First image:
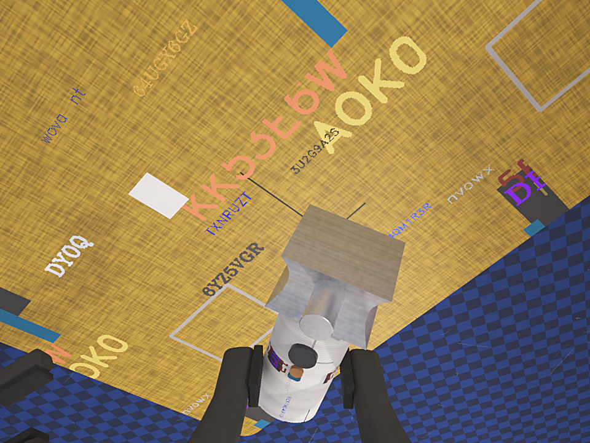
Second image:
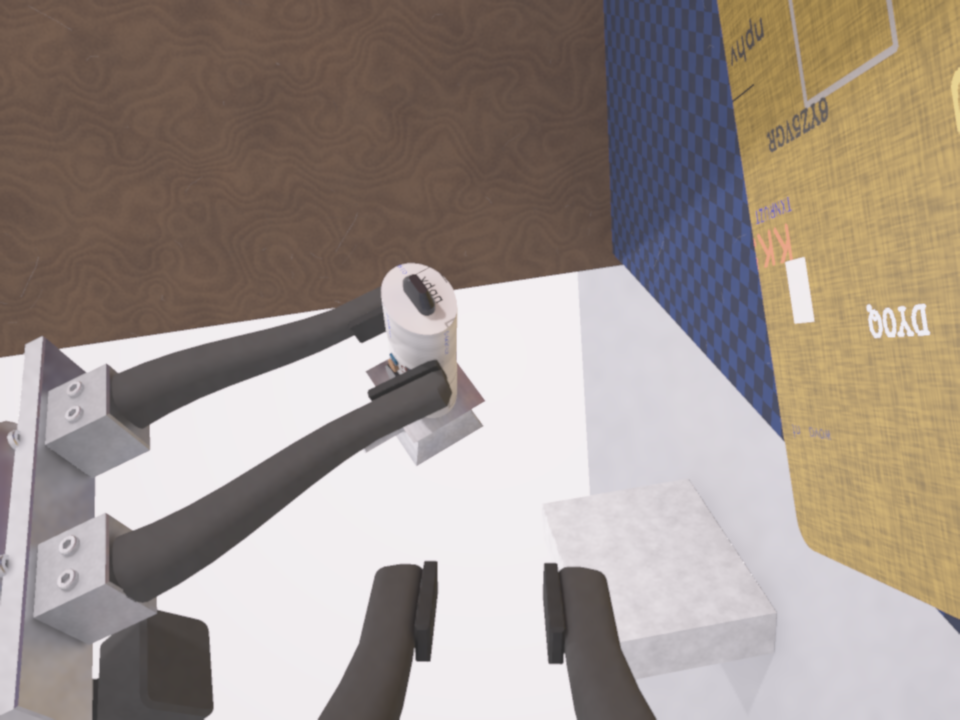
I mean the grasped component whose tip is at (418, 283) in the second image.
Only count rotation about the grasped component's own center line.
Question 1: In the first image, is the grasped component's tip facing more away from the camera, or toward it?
Away
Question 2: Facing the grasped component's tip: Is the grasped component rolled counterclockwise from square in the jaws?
Yes
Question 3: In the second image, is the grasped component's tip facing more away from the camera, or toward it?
Toward
